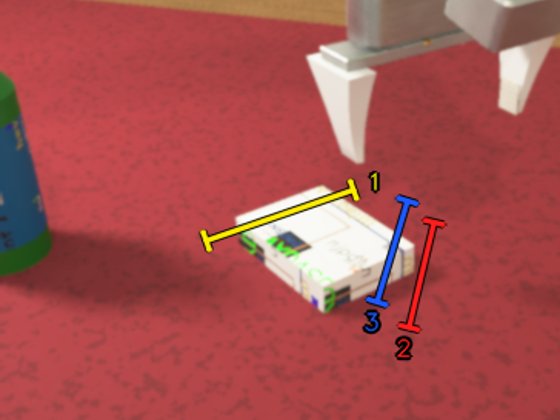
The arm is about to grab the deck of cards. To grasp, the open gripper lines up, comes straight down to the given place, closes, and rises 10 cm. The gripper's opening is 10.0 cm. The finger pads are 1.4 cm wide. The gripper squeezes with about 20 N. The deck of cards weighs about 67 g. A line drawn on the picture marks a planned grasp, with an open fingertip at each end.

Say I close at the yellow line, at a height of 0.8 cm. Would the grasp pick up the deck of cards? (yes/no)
yes
